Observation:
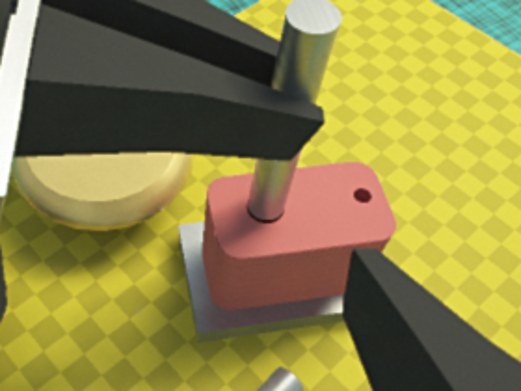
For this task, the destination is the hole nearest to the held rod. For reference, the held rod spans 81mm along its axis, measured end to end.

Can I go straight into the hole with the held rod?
Yes. It's lined up and straight, so push it straight in.
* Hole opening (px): (265, 207)
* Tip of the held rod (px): (265, 204)
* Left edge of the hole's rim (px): (247, 203)
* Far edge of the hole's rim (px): (269, 193)
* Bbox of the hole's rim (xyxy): [246, 192, 284, 223]
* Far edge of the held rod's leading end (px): (269, 189)
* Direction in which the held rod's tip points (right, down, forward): [-0.03, 0.52, 0.85]
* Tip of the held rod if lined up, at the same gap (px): (266, 204)
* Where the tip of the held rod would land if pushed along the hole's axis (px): (265, 207)
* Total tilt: 0 deg
